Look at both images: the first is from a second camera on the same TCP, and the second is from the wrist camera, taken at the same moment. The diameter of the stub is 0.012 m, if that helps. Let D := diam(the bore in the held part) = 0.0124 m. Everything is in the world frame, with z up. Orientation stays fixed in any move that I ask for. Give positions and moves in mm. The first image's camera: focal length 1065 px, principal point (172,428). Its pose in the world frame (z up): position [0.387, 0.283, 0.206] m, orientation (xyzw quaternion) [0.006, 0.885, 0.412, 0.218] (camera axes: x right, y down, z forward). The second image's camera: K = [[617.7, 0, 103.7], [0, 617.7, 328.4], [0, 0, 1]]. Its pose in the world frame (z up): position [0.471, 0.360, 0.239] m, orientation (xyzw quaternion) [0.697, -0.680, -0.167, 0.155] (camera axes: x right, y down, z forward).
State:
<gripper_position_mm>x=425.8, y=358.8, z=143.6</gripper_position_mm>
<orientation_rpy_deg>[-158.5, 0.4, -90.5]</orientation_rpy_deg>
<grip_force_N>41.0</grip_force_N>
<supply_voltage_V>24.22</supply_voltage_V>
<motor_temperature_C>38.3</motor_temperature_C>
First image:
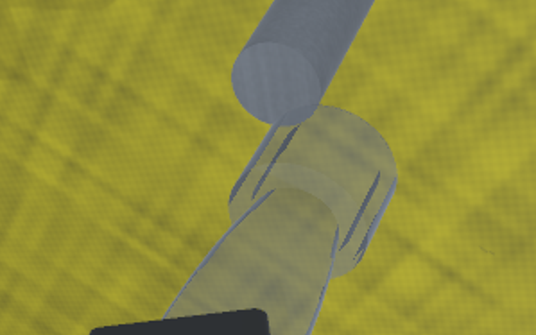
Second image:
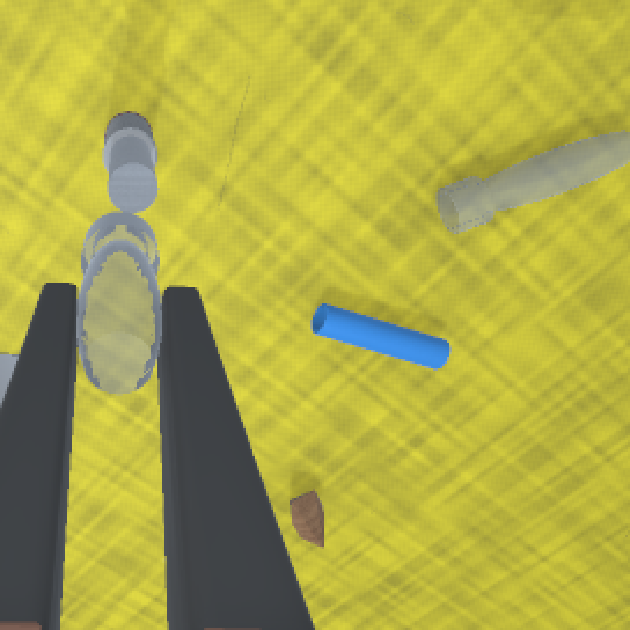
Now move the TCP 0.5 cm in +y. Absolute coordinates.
x=425.8, y=363.8, z=143.6
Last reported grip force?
41.0 N
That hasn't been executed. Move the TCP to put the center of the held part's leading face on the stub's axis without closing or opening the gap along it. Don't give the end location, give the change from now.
x=10.7, y=-2.7, z=0.0
